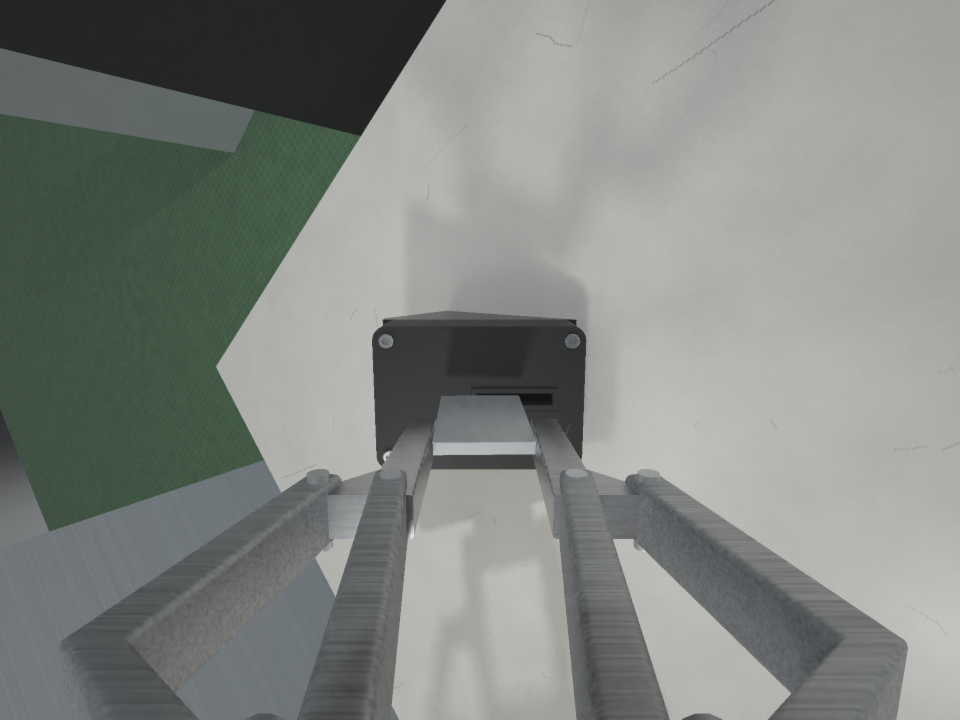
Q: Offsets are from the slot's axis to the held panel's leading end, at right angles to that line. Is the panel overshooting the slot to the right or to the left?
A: left
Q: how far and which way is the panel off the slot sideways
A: 13.2 mm left
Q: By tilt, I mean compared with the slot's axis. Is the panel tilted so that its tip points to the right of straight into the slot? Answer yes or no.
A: no
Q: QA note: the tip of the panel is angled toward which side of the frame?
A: Left
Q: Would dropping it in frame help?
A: Yes
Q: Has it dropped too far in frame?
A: No
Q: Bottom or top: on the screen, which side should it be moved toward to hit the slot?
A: bottom
